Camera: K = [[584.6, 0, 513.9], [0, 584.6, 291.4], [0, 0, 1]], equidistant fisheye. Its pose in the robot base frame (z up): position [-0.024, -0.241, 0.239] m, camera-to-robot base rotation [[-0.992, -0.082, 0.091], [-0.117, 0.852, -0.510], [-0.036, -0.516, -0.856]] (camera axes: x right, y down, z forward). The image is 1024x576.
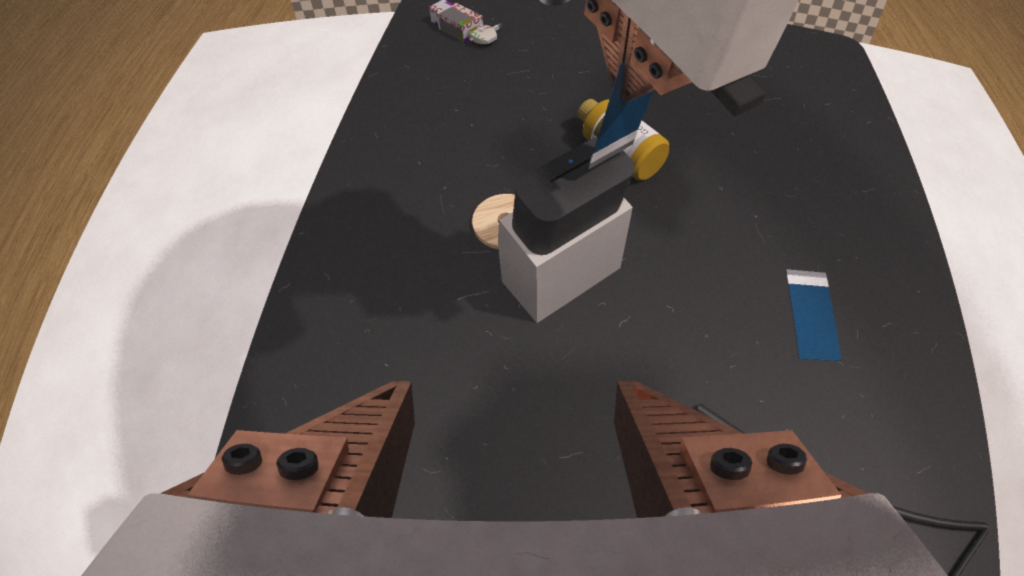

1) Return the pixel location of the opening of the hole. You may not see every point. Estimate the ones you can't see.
(575, 167)

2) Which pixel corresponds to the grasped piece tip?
(610, 156)

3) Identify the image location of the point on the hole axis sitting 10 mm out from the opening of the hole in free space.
(579, 153)

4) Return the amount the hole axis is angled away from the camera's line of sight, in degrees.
37

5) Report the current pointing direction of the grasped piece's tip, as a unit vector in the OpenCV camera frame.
[-0.09, 0.45, 0.89]

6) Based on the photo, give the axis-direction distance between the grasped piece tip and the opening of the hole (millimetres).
9.0

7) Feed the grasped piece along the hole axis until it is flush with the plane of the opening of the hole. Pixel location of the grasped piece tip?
(607, 168)

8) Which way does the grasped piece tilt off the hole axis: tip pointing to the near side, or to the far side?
near side

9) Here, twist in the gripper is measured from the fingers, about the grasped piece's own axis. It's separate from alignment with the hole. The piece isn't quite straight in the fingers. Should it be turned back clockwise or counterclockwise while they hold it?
It should be turned back clockwise, 7 degrees.

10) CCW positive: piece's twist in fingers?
+7°

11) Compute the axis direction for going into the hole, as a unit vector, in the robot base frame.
[0.10, -0.12, -0.99]

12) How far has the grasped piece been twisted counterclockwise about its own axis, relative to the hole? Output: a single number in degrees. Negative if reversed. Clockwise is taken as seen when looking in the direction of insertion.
2

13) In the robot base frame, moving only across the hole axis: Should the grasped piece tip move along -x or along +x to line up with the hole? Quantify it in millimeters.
14.2 mm +x

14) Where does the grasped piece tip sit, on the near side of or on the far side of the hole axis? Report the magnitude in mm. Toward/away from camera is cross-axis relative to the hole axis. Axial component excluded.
4.5 mm to the far side

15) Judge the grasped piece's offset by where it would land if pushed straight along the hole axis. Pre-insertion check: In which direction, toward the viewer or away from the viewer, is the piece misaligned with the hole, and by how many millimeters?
Away from the viewer, 4.5 mm

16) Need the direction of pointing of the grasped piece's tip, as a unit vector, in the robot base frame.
[0.14, -0.06, -0.99]

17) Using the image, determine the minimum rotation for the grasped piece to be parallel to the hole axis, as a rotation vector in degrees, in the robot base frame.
[-3, 2, -1]

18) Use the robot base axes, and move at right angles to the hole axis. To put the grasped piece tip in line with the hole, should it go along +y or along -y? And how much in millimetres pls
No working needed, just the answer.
2.1 mm +y
